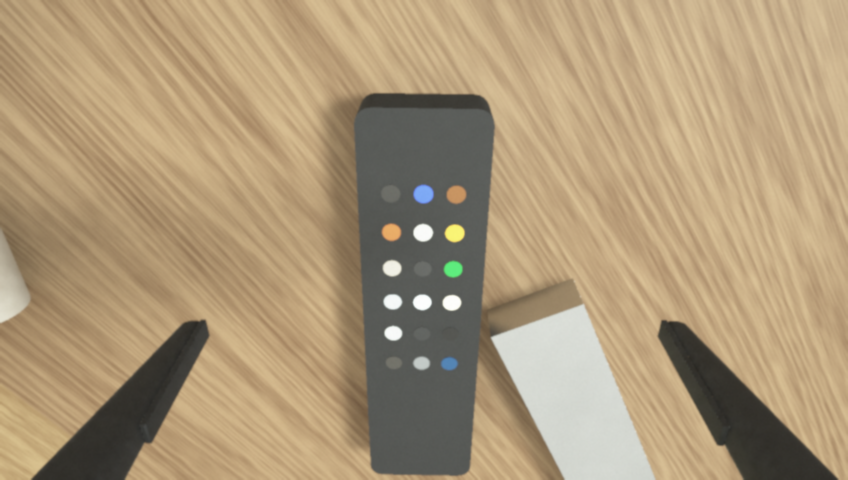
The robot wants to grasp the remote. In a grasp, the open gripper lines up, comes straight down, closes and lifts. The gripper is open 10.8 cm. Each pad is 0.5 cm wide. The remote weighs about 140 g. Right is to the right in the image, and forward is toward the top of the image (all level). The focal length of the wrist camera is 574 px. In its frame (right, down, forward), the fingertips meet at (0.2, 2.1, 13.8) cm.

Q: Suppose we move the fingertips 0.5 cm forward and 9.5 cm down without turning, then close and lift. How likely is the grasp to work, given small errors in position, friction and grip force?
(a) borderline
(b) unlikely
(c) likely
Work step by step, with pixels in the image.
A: Open fingertips: (290, 164) and (573, 163)
Their height above the table: 0.6 cm
Way in: clear.
The fingers overlap it by 1.3 cm from their tips.
Width at the pads: 4.8 cm
Once gripped, the pads press on it head-on.
Weight: about 140 g
Center of mass: (422, 311), 6.6 cm horizontally from the middle of where it's gripped
The pads can hold that.
Answer: c

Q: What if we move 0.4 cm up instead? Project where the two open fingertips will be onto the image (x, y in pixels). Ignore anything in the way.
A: (202, 338) and (665, 339)

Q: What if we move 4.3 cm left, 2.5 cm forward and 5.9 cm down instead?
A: (121, 143) and (469, 141)

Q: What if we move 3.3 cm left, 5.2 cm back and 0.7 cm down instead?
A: (137, 454) and (502, 455)

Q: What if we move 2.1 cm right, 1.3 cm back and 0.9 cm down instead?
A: (306, 346) and (717, 346)
